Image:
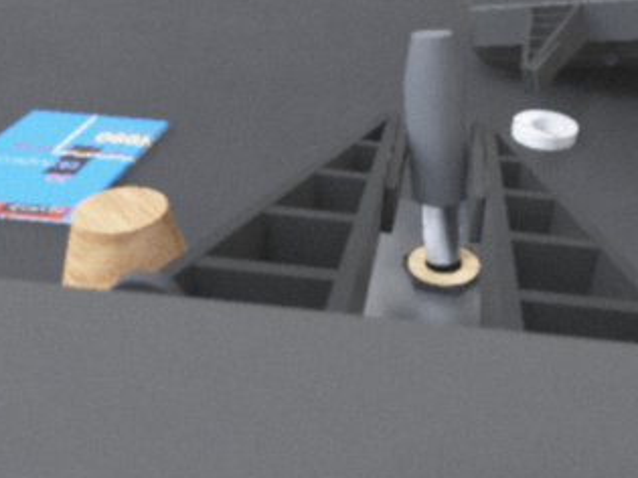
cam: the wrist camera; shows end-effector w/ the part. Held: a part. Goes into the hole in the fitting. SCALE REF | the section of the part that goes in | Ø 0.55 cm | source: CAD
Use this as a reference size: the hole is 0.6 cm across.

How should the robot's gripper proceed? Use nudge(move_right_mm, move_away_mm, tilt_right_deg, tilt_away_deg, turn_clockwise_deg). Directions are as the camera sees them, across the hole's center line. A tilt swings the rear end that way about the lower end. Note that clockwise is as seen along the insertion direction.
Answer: nudge(0.0, 0.0, 7, -7, 0)
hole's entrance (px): (443, 263)
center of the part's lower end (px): (443, 260)
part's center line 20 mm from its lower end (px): (437, 138)
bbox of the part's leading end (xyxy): [431, 255, 456, 266]
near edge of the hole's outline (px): (442, 274)
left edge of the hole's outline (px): (424, 261)
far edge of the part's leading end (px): (444, 255)
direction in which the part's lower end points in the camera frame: [0.04, 0.94, 0.33]
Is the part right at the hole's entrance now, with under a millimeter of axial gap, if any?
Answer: yes
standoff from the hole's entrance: 0.5 mm
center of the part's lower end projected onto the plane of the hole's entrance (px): (443, 263)
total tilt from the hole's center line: 10°
